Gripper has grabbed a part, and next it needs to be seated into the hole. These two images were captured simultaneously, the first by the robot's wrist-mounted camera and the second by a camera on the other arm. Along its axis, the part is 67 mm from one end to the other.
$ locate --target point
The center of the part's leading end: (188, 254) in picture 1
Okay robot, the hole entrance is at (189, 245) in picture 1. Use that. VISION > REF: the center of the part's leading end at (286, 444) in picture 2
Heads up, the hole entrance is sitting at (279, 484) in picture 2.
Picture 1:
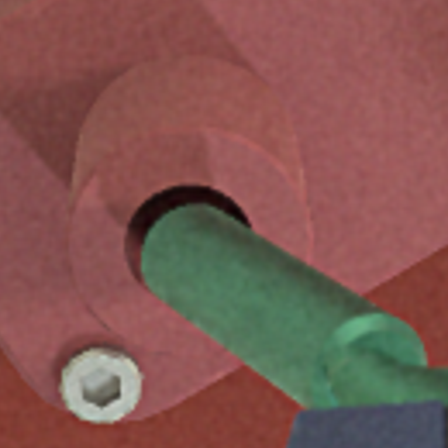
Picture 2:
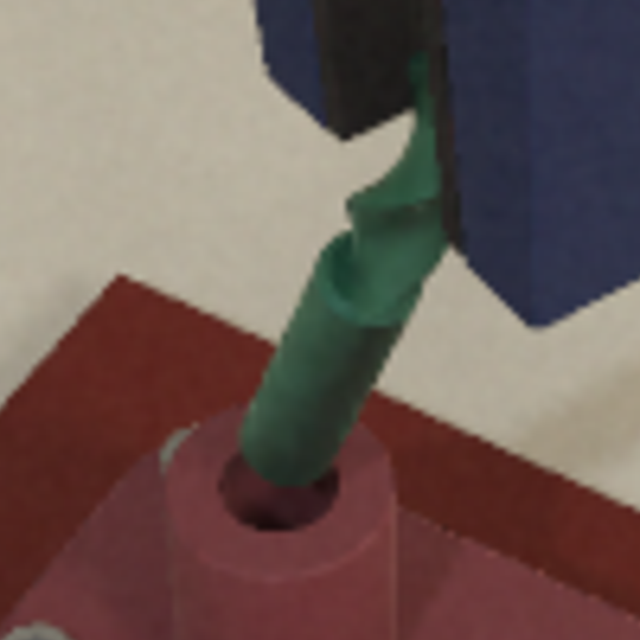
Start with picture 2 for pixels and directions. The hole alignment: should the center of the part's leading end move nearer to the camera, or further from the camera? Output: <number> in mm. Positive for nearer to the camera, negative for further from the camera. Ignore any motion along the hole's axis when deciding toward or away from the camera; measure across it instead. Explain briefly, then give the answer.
Picture 2: leading end at (286, 444), hole at (279, 484)
Picture 1: leading end at (188, 254), hole at (189, 245)
Let g be the gap along the axis, d the offset away from picture 2's camera, and s the offset to the right in picture 2
s ≈ 0.7 mm
In picture 2 it looks 2.9 mm out along the axis: 0.62 g + 0.78 d = 2.9
In picture 1 it looks -0.1 mm across the axis (right is positive): -0.91 d + 0.4 s = -0.1
Solving: g = 4.2 mm, d = 0.4 mm
=> 0.4
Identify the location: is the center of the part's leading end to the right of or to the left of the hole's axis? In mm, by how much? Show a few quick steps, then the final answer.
Leading end at (286, 444), hole at (279, 484)
Gap along the axis ≈ 4.2 mm
Pushed straight in, it lands at (288, 479)
Its miss has a component of 9.5 px to the right
Scale that way ≈ 13.35 px/mm
Offset = 9.5 / 13.35 = 0.7 mm
=> right, 0.7 mm
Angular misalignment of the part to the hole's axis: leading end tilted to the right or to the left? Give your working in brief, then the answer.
Leading end at (286, 444)
30 mm back along its center line: (371, 274)
If it were straight, that would be at (272, 164)
The difference has a component of 92.4 px to the right
At about 15.03 px/mm, that's 92.4 / 15.03 = 6.1 mm
Its back end leans asin(6.1 / 30) = 12° that way, so its leading end points to the left
=> left
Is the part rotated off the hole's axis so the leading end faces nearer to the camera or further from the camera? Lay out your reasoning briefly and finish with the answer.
Leading end at (286, 444)
30 mm back along its center line: (371, 274)
If it were straight, that would be at (272, 164)
The difference has a component of 94.8 px nearer to the camera
At about 11.01 px/mm, that's 94.8 / 11.01 = 8.6 mm
Its back end leans asin(8.6 / 30) = 17° that way, so its leading end points further from the camera
=> further
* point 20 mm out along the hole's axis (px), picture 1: (190, 350)
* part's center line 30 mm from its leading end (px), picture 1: (372, 377)
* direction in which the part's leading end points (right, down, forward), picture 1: [-0.49, -0.22, 0.84]
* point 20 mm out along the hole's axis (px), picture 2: (269, 308)
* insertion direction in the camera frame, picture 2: [-0.02, 0.64, 0.77]
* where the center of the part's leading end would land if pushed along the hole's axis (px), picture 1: (188, 234)
